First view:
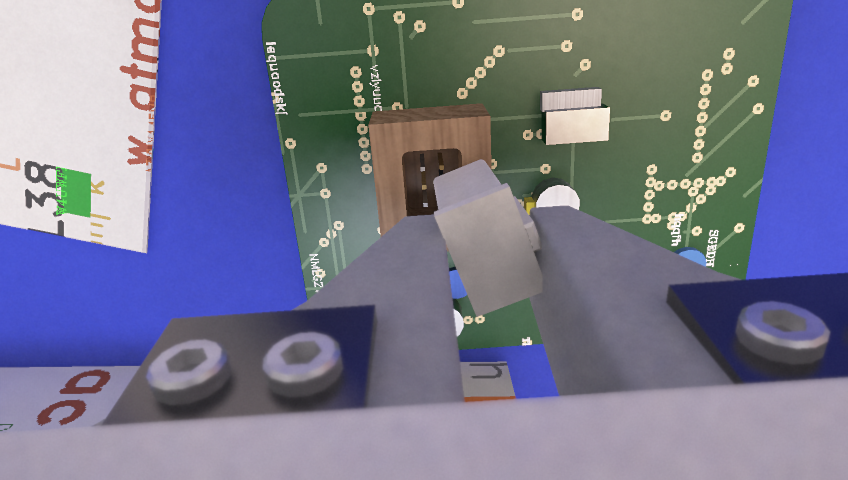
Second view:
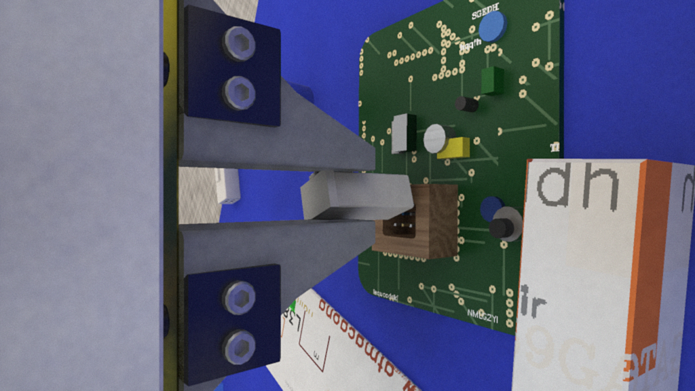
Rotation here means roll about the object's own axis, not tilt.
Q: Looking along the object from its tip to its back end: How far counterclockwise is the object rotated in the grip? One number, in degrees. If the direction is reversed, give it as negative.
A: -18
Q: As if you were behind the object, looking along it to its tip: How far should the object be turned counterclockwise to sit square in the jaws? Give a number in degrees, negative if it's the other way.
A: -18
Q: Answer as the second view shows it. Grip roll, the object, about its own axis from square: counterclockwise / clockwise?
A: counterclockwise
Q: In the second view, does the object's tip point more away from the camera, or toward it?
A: away
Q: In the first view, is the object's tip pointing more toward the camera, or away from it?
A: away
